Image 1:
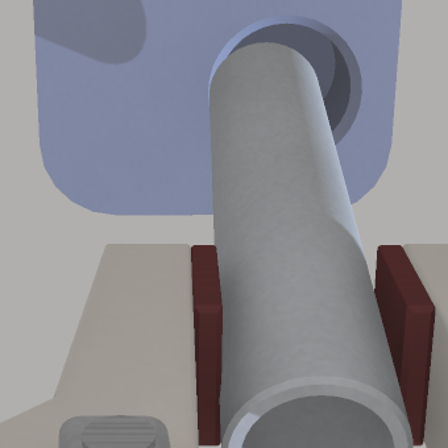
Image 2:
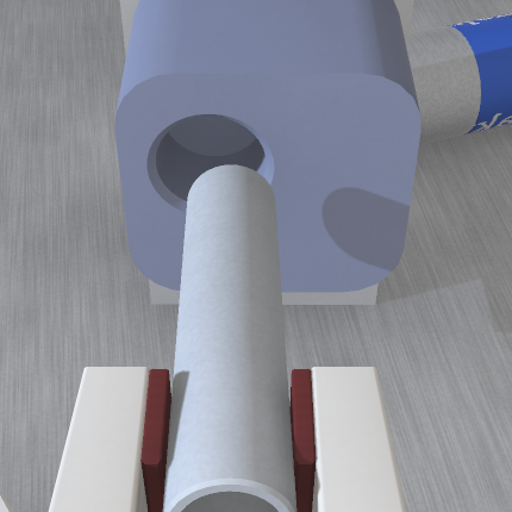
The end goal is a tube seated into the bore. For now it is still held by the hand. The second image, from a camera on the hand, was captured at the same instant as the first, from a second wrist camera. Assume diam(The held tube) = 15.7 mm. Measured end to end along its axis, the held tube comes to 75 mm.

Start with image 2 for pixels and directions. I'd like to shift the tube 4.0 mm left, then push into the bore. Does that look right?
No. Tilt the tube's rear end 9° farther from the camera, pivoting on its tip. Then make that move, and push it straight in.
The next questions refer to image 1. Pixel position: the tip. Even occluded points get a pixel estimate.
(264, 94)
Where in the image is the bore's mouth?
(285, 92)
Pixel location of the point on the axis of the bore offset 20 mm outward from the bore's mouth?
(300, 128)
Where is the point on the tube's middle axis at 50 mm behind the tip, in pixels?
(292, 287)
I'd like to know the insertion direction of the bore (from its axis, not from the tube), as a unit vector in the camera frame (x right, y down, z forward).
[0.00, -0.35, 0.94]
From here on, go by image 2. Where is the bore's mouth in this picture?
(210, 168)
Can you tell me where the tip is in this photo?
(231, 204)
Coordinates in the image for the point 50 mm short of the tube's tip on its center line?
(230, 387)
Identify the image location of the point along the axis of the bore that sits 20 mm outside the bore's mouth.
(206, 240)
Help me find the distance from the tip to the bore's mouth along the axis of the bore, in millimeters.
8.3 mm
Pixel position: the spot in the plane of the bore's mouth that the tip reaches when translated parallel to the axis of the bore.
(232, 175)
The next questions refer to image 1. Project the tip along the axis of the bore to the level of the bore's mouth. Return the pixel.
(259, 81)
